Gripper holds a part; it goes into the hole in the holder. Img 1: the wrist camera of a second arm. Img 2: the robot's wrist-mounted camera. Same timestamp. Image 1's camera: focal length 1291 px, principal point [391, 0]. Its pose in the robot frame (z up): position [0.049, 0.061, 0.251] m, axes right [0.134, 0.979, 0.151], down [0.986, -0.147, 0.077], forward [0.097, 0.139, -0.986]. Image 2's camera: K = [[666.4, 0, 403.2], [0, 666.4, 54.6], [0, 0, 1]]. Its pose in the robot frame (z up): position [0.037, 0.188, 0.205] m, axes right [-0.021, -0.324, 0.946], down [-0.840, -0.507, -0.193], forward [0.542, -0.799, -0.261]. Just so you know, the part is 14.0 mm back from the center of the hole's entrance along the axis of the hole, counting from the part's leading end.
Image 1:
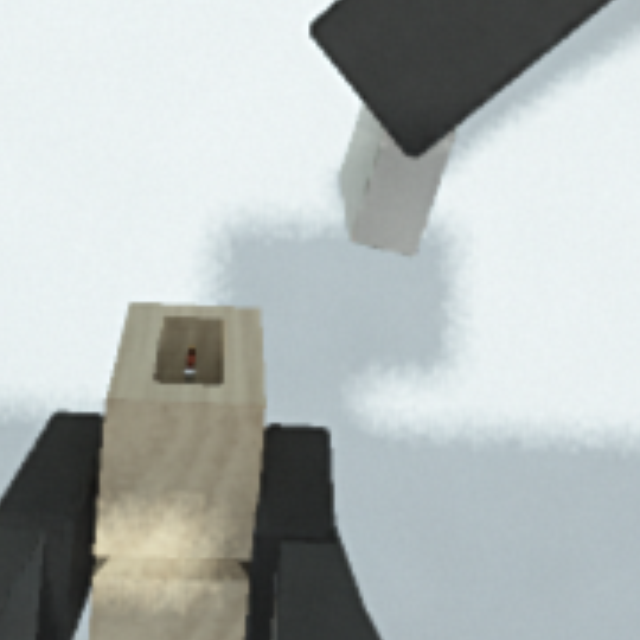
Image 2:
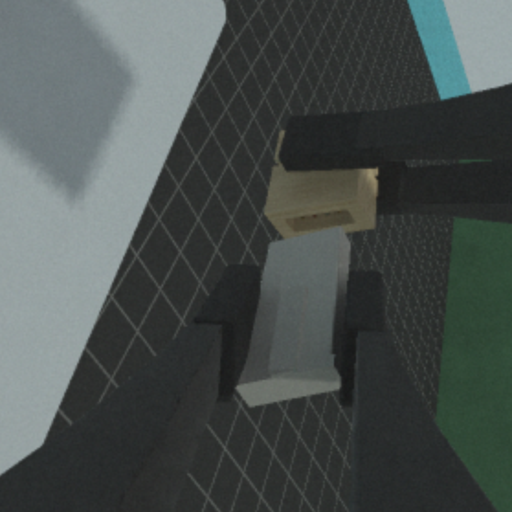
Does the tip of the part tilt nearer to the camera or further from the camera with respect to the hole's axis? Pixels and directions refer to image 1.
further
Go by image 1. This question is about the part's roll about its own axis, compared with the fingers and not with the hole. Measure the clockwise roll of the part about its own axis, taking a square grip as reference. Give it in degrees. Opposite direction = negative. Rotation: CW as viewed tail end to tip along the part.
-22
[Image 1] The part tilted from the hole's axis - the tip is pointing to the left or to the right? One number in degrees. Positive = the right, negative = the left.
-12
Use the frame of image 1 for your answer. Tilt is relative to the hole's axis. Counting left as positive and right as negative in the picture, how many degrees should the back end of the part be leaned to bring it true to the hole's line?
12°
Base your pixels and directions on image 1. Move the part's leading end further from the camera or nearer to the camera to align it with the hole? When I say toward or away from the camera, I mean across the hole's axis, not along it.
further
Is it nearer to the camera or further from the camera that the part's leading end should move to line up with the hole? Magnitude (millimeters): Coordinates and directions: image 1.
4.3 mm further
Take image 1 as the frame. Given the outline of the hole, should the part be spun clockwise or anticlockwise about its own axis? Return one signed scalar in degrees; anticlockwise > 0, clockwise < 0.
0
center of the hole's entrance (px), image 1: [191, 348]
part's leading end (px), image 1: [374, 215]
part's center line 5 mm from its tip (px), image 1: [392, 160]
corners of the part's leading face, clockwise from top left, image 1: [337, 176], [396, 192], [416, 260], [348, 242]
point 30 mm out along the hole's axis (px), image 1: [219, 3]
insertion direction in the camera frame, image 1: [-0.09, 0.99, 0.10]
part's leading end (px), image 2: [310, 243]
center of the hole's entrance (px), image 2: [320, 221]
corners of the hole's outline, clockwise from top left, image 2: [283, 219], [347, 209], [356, 222], [294, 232]
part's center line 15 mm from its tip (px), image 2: [301, 308]
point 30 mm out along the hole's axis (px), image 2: [303, 357]
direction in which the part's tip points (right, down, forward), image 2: [-0.02, -0.52, 0.85]
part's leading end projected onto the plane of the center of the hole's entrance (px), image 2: [317, 182]
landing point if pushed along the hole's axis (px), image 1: [358, 379]
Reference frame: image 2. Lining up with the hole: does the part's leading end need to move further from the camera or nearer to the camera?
further
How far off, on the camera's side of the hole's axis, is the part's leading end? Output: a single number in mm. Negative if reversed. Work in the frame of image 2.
+14.9
